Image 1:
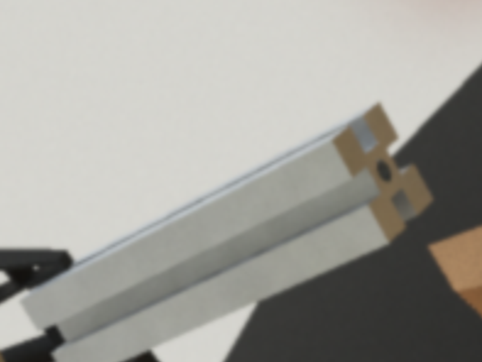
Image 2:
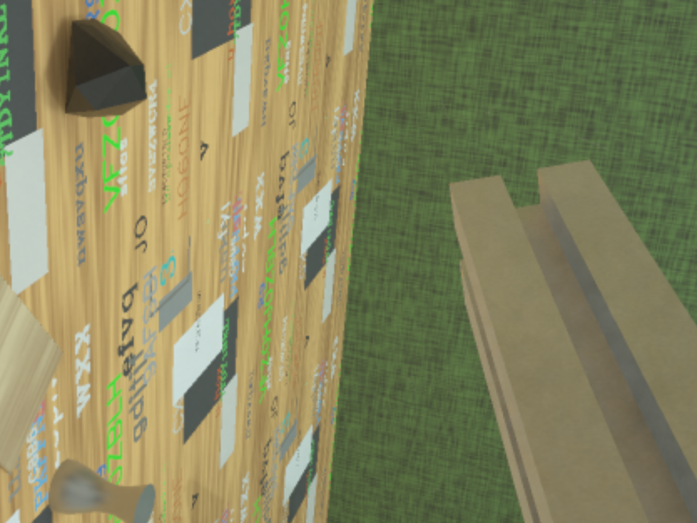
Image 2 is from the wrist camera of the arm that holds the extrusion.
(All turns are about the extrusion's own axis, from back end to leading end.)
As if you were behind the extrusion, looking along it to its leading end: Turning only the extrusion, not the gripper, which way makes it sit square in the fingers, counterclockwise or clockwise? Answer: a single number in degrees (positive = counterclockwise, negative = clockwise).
-11
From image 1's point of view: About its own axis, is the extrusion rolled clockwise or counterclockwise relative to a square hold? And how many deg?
Clockwise, 11°
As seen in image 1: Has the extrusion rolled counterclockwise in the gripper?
No
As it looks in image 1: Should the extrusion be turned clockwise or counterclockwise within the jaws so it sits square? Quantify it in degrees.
Counterclockwise, 11°
